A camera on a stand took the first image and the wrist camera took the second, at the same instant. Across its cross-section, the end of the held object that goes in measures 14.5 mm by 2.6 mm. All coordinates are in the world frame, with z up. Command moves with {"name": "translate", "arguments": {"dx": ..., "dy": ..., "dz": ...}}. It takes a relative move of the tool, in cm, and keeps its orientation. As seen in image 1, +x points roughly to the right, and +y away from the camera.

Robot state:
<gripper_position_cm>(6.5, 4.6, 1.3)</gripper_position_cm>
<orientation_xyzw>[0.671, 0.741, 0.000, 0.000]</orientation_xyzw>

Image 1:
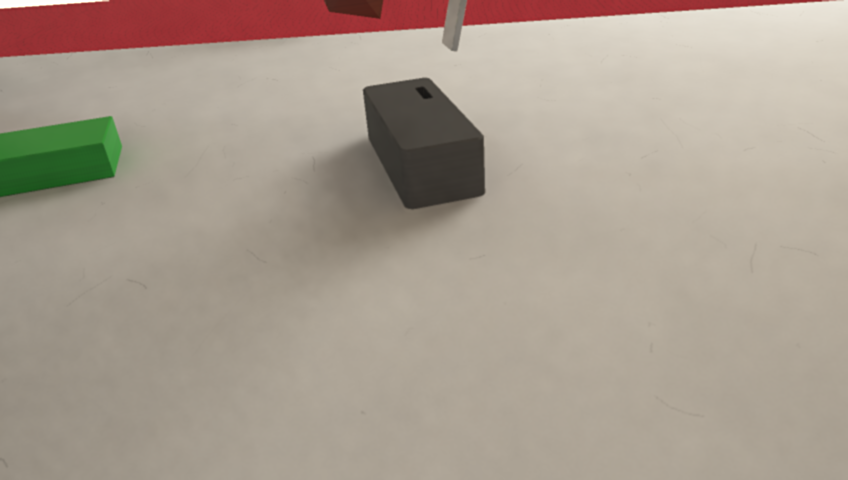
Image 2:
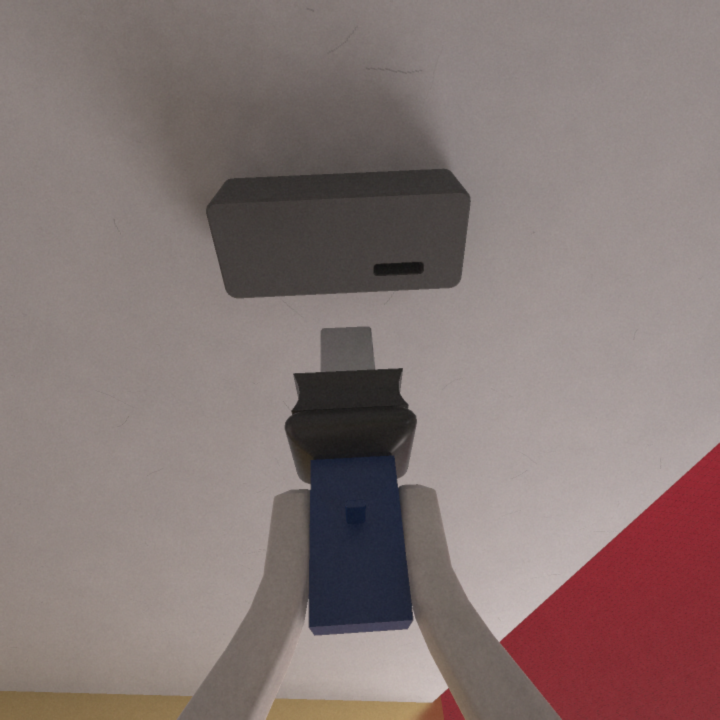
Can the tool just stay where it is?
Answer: {"name": "translate", "arguments": {"dx": 0.0, "dy": 0.0, "dz": 0.0}}
